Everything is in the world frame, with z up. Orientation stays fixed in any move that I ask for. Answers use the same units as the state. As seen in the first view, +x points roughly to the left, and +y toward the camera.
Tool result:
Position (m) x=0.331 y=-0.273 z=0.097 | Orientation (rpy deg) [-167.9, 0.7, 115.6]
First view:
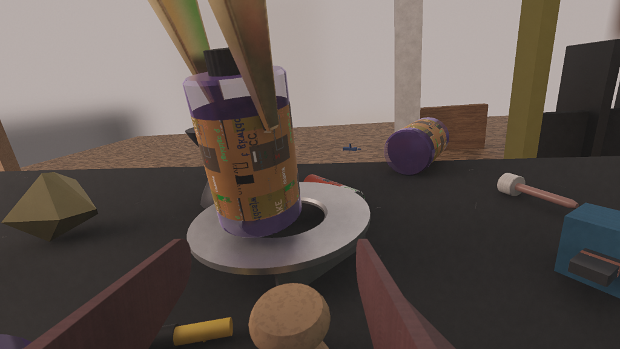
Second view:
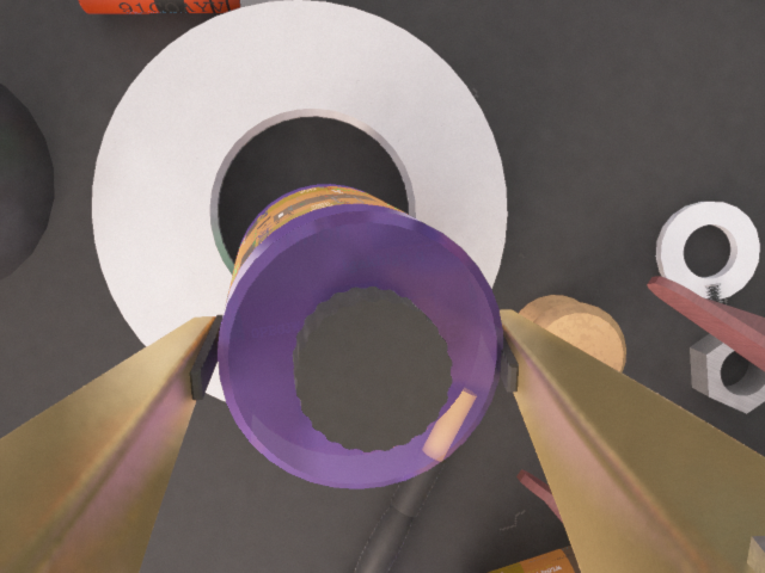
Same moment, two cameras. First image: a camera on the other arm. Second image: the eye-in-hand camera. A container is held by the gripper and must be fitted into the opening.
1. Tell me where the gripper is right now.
x=0.331 y=-0.273 z=0.097
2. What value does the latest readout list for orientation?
[-167.9, 0.7, 115.6]
